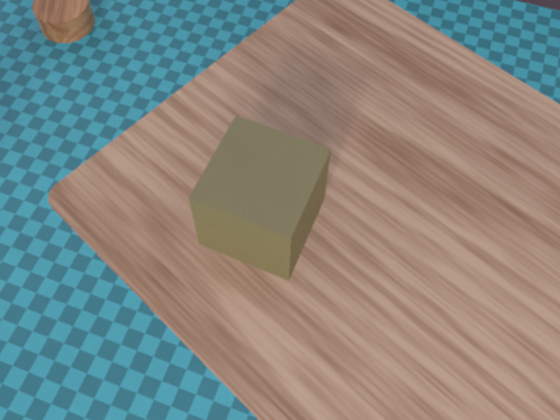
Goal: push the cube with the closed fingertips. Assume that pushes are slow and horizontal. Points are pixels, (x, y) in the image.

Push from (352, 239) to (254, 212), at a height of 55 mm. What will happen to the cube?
It slides, and turns clockwise by about 40° (seen from above).
